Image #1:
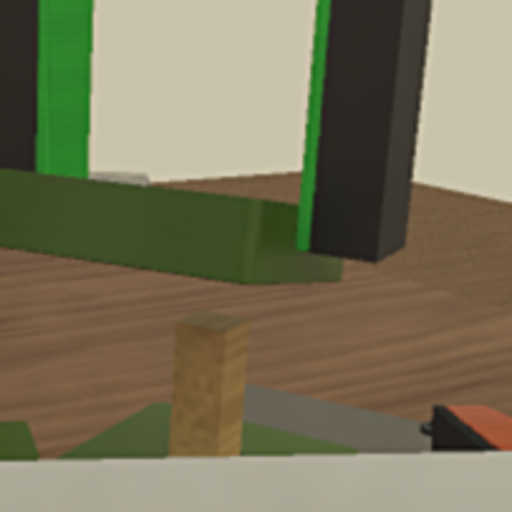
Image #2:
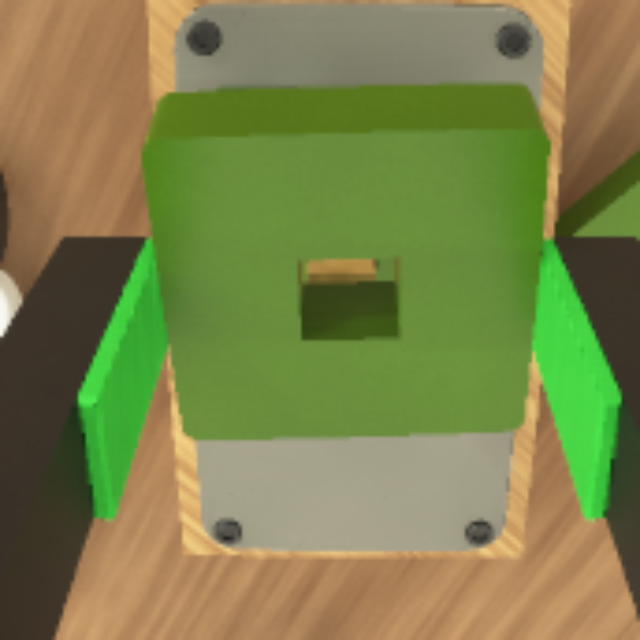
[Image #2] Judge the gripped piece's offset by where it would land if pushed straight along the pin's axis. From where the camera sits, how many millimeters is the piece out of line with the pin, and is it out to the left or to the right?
1.0 mm, to the right
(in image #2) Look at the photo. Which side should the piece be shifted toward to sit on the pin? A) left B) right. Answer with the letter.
A
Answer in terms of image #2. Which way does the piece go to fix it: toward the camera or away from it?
Away from the camera, 14.8 mm.
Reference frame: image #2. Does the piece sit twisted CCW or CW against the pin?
It sits twisted 1.8° CCW.
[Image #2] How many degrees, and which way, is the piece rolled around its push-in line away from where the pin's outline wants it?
1.8° counterclockwise.
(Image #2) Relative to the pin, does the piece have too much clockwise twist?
No.
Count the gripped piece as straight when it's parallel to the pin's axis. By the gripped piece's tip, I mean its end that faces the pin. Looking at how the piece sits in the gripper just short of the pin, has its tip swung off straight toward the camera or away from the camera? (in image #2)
Its tip has swung 11.0° toward the camera.
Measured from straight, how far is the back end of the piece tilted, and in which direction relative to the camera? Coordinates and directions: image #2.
11.0°, away from the camera
